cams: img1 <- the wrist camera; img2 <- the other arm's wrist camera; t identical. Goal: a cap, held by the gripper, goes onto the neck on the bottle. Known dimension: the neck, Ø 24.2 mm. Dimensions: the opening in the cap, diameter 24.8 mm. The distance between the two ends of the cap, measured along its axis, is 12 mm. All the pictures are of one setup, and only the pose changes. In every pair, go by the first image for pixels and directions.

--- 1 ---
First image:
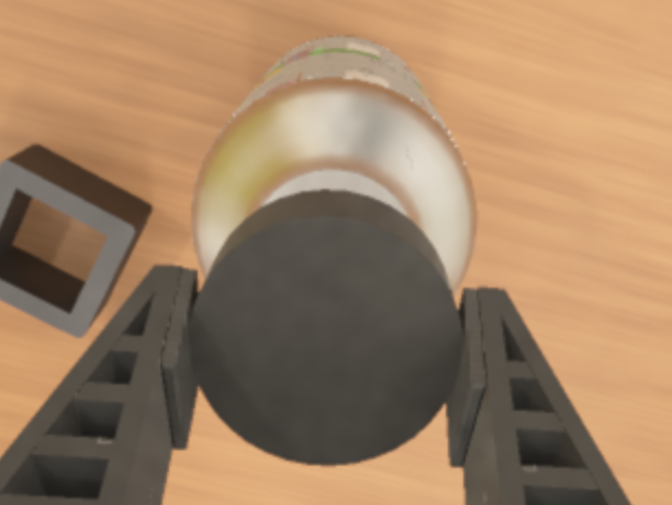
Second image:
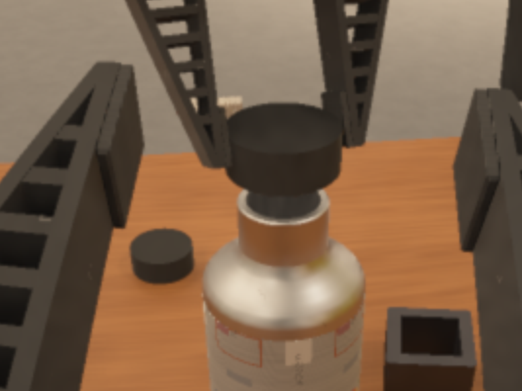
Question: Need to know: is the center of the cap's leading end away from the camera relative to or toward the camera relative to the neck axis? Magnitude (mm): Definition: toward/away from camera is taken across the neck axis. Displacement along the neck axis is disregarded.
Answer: 0 mm
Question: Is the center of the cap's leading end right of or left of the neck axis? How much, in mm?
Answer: 0 mm
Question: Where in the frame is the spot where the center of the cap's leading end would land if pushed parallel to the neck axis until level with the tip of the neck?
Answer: [330, 284]
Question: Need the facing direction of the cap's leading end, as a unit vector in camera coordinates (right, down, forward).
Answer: [0.00, -0.41, 0.91]
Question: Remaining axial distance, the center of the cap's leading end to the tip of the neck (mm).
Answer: 9 mm

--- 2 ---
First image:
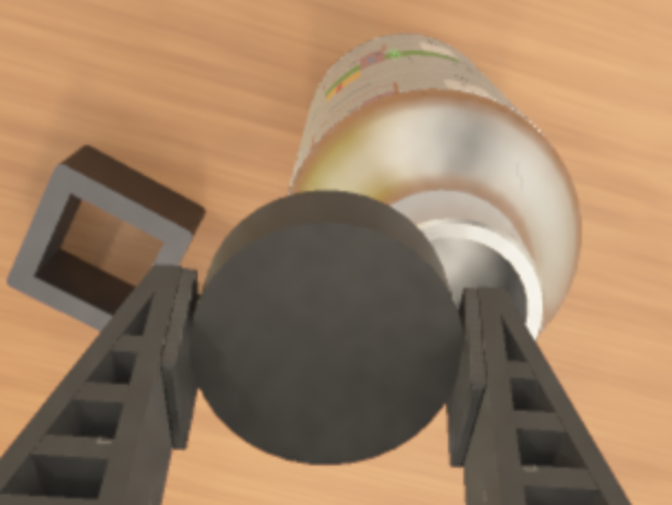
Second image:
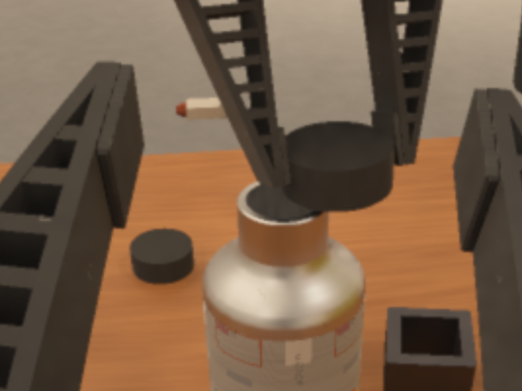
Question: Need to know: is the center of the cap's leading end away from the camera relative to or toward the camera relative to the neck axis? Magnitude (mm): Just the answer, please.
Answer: Toward, 3 mm
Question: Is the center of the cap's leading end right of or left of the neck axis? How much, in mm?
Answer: Left, 15 mm
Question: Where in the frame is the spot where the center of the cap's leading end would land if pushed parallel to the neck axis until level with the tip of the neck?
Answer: [327, 302]
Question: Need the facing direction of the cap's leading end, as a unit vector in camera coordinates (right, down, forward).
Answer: [-0.03, -0.46, 0.89]
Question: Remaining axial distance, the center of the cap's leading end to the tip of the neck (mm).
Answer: 2 mm

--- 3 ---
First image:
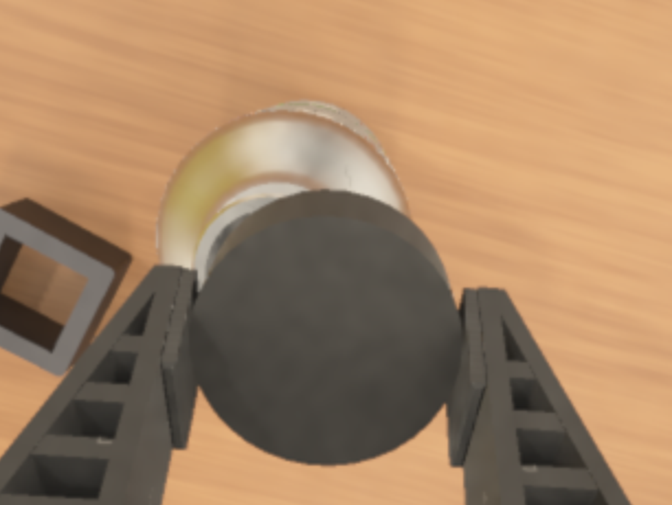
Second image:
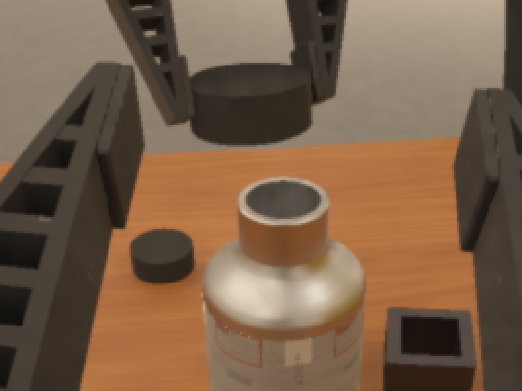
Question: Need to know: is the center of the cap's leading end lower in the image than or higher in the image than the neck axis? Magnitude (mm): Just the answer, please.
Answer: Higher, 1 mm
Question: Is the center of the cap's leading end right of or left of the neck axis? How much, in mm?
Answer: Right, 9 mm
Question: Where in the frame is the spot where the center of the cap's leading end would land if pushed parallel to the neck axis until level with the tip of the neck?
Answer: [332, 269]
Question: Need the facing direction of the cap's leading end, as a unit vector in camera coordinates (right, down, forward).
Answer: [0.00, -0.41, 0.91]
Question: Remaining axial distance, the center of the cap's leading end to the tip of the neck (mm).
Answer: 23 mm

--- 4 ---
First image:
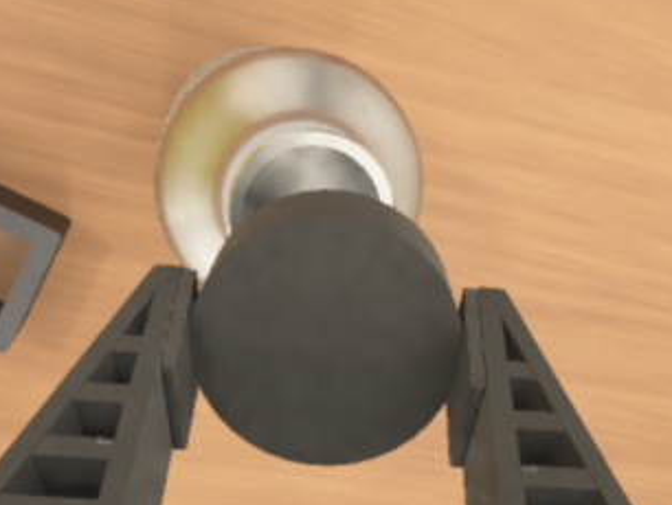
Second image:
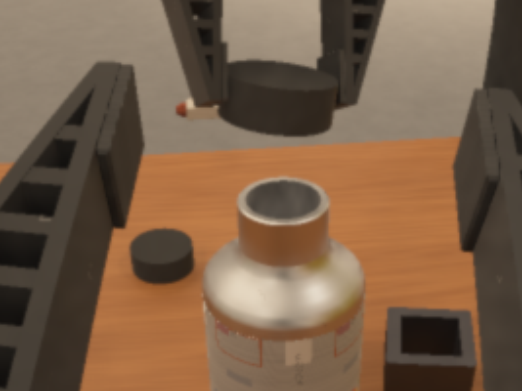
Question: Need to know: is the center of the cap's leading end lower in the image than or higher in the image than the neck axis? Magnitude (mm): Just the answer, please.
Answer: Lower, 8 mm
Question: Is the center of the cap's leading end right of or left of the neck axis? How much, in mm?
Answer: Left, 1 mm
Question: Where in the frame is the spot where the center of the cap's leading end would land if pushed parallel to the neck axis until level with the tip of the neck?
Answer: [308, 271]
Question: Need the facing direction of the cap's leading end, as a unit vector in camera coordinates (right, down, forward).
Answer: [0.00, -0.41, 0.91]
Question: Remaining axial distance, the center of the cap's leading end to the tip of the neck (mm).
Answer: 20 mm
